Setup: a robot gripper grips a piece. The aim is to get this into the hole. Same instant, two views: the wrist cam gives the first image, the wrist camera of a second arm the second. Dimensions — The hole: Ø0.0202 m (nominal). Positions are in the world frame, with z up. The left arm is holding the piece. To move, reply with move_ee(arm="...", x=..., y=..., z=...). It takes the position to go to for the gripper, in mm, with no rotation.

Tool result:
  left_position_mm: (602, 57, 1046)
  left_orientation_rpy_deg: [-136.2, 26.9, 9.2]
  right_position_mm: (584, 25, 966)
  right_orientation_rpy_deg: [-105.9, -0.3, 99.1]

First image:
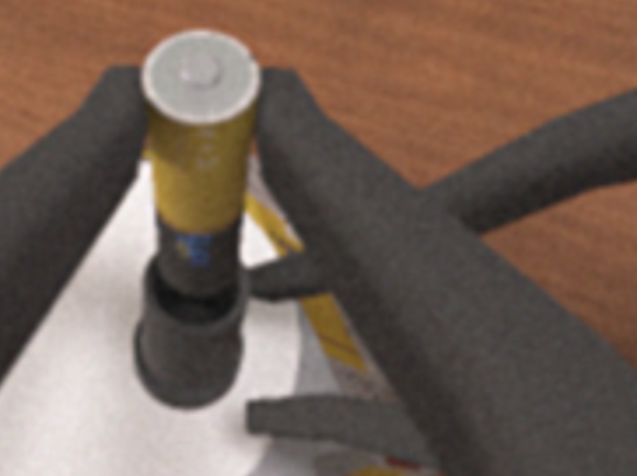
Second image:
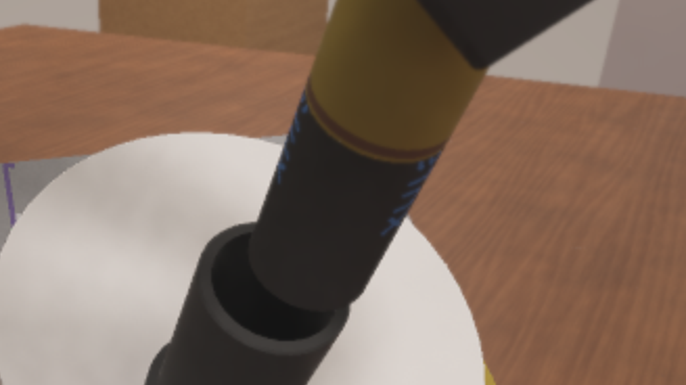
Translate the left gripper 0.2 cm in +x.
move_ee(arm="left", x=604, y=57, z=1046)
